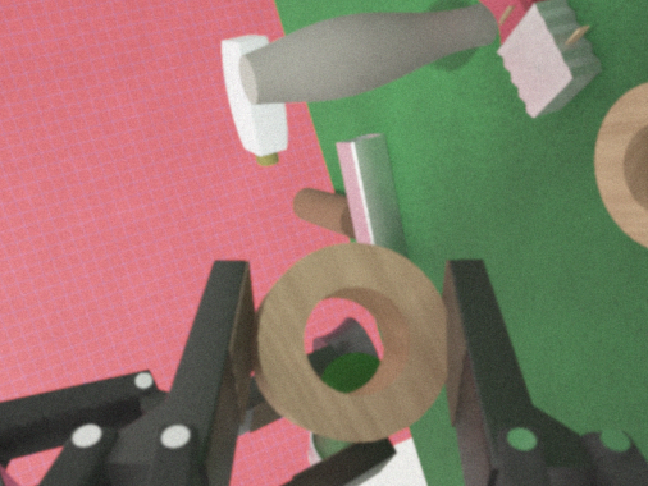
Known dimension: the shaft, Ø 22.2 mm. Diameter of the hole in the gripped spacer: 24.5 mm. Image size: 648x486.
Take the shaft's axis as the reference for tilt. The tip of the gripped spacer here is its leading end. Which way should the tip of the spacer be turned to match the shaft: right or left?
Right

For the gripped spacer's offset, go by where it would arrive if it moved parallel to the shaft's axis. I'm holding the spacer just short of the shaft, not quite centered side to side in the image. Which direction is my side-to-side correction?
Rightward.

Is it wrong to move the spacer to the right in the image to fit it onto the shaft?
No

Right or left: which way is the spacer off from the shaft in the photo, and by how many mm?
Left, 8.0 mm

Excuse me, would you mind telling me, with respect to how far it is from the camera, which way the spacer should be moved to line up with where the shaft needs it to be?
Nearer the camera

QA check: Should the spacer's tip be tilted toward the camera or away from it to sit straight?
The tip should be tilted 16° toward the camera.

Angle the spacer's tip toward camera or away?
toward

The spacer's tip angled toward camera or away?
away
